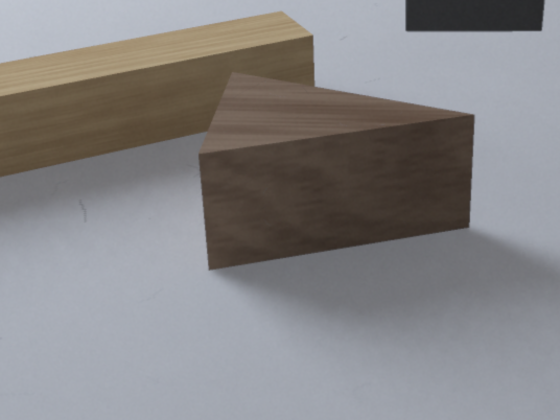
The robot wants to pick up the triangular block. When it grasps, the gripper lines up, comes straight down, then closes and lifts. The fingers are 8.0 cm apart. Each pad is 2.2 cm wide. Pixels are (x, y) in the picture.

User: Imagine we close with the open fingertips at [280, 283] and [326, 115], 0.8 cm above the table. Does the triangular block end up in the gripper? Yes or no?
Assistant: Yes
